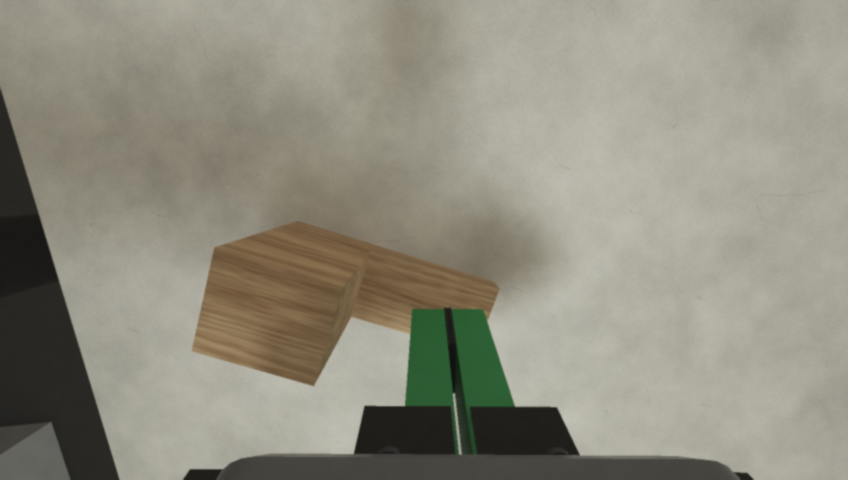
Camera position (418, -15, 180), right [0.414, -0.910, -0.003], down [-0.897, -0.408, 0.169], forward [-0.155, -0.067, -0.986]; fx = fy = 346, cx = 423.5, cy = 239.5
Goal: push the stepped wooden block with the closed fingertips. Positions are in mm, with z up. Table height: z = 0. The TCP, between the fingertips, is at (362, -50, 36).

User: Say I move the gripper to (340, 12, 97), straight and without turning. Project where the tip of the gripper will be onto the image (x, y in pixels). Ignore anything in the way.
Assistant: (215, 407)

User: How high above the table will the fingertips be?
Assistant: 97 mm

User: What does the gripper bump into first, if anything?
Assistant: The stepped wooden block

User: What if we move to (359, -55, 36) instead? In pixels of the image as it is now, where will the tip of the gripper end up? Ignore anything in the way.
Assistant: (452, 339)

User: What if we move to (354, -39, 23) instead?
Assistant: (416, 323)

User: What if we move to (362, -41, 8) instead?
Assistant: (426, 299)

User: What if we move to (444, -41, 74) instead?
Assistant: (541, 134)

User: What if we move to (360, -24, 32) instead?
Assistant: (391, 307)

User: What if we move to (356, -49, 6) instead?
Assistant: (436, 314)

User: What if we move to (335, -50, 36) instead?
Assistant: (421, 380)
